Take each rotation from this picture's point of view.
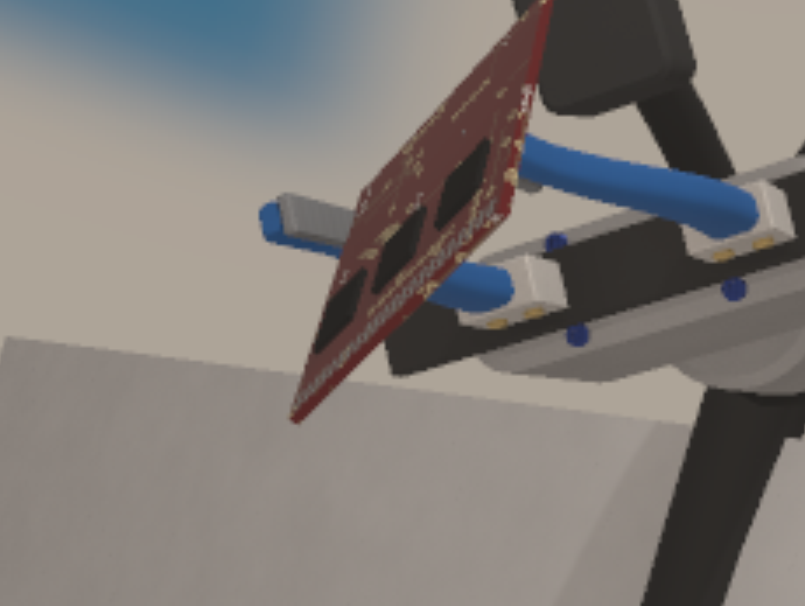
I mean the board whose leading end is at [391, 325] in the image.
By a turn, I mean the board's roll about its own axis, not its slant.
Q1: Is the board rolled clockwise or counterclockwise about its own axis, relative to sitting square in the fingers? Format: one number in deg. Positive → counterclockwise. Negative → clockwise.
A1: +26
